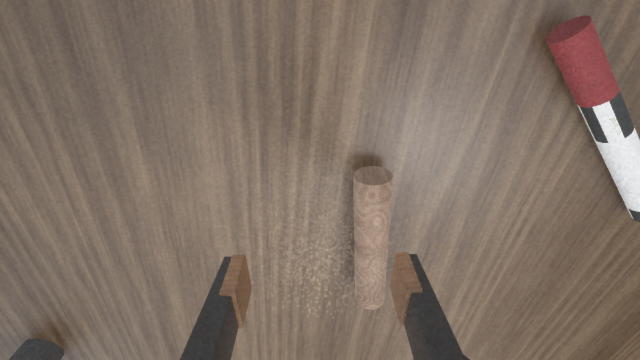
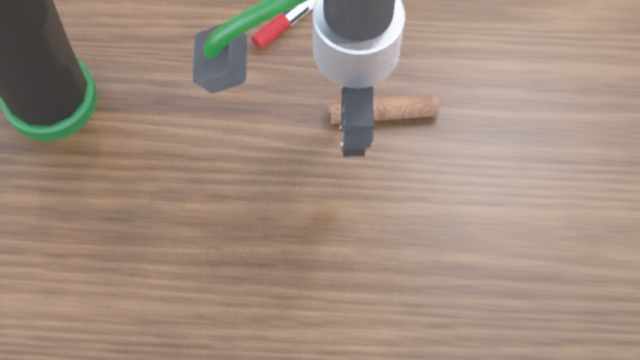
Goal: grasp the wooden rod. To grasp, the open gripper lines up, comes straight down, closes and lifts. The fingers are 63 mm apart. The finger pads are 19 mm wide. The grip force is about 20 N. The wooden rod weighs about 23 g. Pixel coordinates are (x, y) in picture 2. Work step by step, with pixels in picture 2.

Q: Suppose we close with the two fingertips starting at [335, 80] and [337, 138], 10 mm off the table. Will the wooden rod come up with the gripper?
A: Way in: clear.
The fingers overlap it by 12 mm from their tips.
Width at the pads: 21 mm
Once gripped, the pads press on it head-on.
Weight: about 23 g
Center of mass: [383, 108], 46 mm horizontally from the middle of where it's gripped
The pads can hold that.
Answer: Yes.
